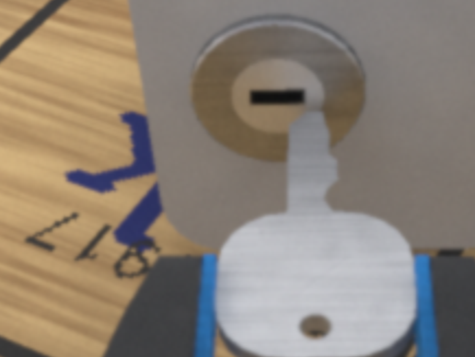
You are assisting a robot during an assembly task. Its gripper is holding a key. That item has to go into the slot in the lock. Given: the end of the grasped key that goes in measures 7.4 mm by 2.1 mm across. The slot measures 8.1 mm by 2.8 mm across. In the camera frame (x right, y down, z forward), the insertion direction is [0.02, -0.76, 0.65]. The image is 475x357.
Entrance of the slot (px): (277, 97)
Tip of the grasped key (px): (314, 117)
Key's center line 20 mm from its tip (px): (315, 212)
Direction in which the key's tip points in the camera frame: [0.02, -0.76, 0.65]
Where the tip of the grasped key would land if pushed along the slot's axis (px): (314, 112)

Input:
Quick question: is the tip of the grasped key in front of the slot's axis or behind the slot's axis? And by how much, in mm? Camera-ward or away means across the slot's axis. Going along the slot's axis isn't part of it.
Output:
2.7 mm behind

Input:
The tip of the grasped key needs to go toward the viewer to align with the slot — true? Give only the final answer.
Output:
Yes

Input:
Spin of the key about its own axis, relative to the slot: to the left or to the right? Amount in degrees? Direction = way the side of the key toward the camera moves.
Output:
0°
